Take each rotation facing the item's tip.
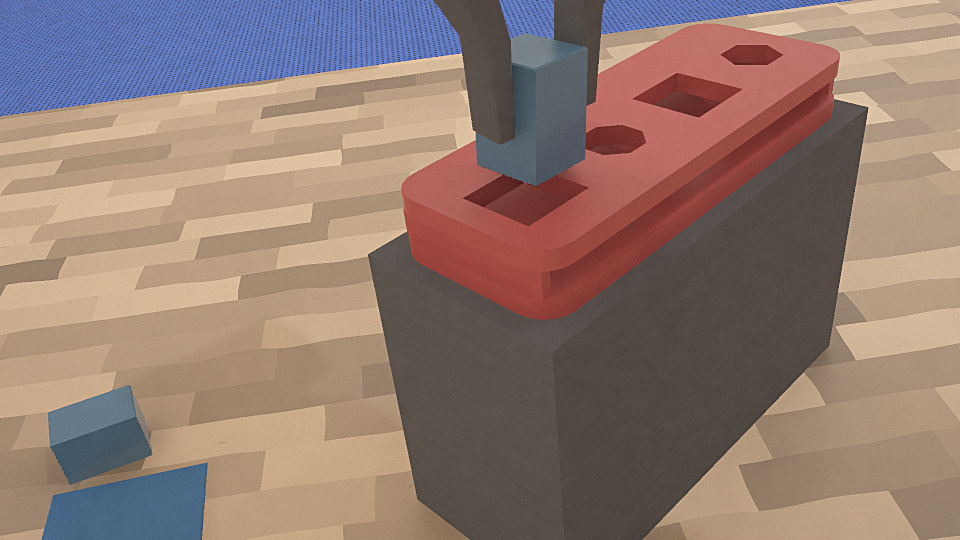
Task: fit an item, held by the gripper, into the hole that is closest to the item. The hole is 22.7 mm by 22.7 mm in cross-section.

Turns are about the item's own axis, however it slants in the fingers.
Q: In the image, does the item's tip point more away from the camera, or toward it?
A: away
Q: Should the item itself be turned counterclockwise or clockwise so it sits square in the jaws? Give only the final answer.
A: counterclockwise
